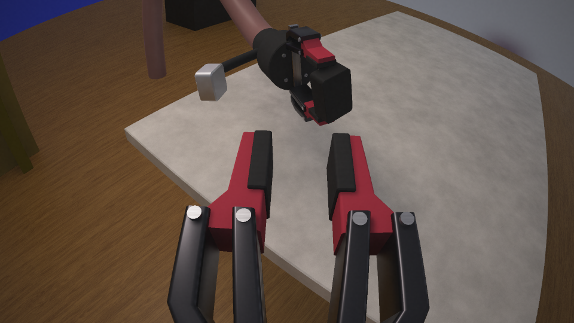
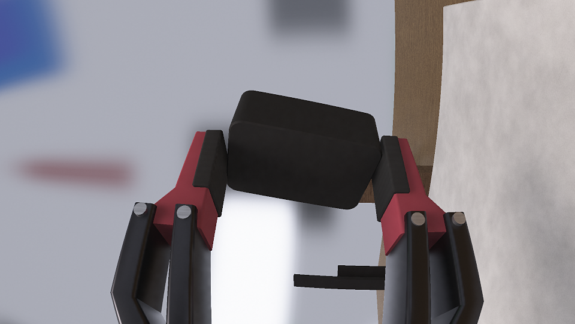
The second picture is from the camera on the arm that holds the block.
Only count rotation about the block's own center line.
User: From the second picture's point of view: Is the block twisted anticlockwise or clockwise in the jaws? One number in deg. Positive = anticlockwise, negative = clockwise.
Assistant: -9
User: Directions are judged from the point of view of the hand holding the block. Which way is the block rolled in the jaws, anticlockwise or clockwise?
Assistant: Clockwise
